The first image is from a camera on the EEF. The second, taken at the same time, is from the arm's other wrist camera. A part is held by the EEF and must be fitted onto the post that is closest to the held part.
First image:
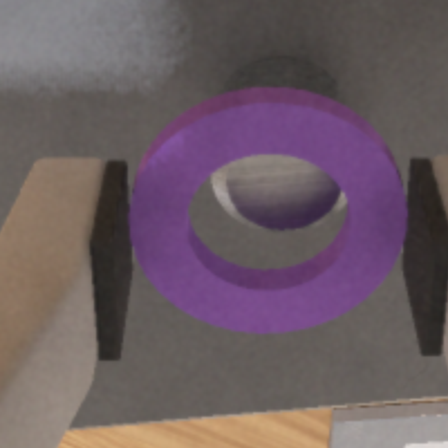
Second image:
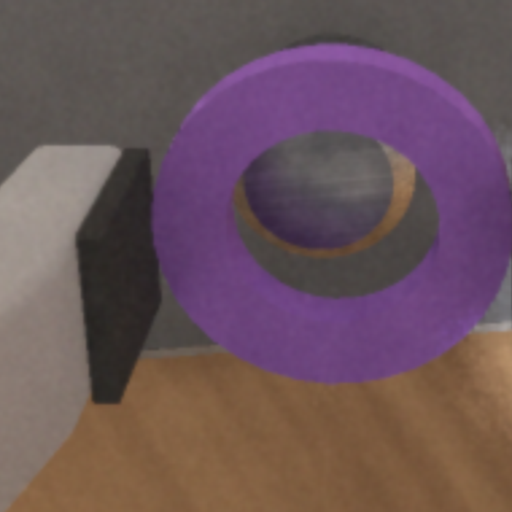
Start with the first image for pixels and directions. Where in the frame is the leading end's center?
(268, 204)
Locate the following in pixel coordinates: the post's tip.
(284, 182)
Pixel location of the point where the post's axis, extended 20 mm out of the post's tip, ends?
(291, 282)
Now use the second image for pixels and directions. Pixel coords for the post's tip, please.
(318, 183)
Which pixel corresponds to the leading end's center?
(337, 207)
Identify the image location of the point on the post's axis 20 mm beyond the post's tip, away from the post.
(294, 290)
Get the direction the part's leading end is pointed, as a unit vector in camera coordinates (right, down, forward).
[0.00, -0.32, 0.95]
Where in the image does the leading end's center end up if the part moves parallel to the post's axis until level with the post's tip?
(341, 183)
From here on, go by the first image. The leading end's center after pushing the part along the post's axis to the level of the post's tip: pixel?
(267, 182)
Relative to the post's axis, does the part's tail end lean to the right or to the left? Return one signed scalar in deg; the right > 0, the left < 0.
0
